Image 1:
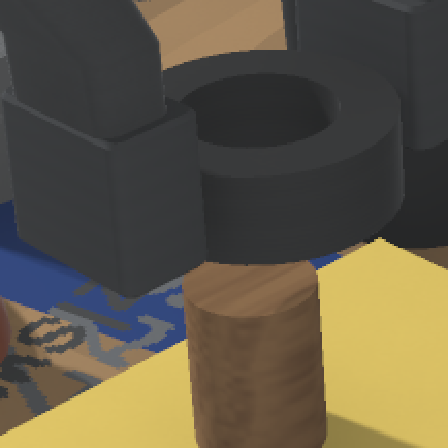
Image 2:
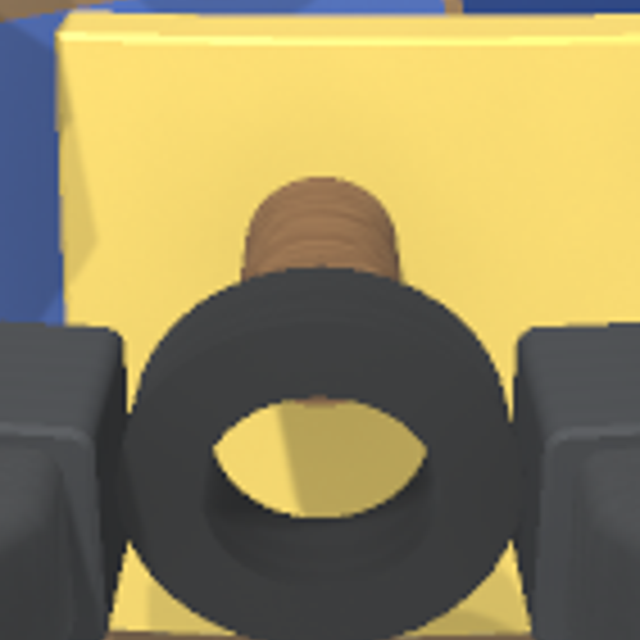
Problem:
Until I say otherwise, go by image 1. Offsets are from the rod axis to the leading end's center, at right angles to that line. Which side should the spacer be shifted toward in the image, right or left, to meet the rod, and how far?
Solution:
Left, 2.0 mm

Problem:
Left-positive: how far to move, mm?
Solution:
2.0 mm

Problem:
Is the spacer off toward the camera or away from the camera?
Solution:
toward the camera

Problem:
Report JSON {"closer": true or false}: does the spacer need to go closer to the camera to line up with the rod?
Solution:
{"closer": false}

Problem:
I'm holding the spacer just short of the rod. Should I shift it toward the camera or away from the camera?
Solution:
I should shift it away from the camera.
